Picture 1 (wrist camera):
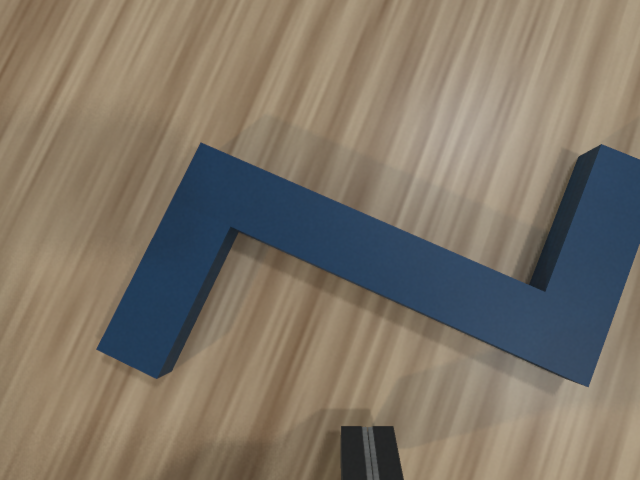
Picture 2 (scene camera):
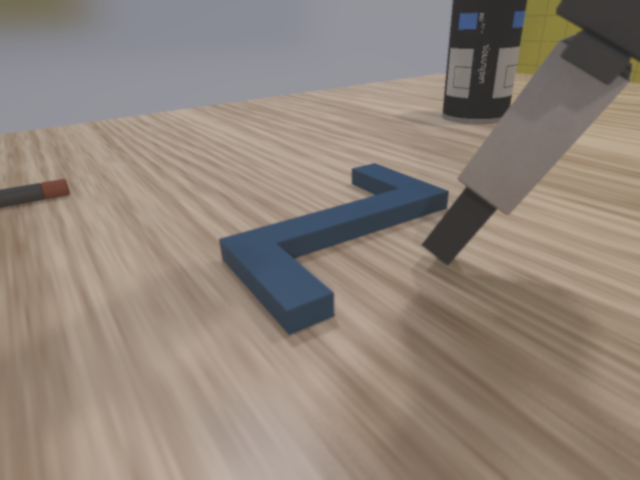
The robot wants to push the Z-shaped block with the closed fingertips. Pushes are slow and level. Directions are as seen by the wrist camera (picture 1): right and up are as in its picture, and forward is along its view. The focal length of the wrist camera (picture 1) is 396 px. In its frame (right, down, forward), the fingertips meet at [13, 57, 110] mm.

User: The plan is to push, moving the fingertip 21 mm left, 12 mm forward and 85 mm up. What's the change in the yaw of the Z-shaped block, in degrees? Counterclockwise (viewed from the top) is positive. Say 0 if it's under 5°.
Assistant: -23

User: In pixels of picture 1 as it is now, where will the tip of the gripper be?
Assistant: [293, 149]
